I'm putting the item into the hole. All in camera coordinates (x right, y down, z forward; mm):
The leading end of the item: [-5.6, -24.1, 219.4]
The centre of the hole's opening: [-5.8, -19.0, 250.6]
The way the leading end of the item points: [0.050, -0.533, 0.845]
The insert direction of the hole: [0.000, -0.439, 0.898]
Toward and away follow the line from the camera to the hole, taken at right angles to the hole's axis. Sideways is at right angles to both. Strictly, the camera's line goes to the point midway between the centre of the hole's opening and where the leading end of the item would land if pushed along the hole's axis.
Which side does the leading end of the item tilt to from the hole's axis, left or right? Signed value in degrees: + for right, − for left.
2

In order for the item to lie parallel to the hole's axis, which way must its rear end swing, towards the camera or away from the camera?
towards

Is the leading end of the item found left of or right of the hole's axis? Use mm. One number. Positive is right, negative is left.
-1

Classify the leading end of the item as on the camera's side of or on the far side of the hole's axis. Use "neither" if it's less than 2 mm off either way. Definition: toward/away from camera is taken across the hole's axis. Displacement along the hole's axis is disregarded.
camera's side
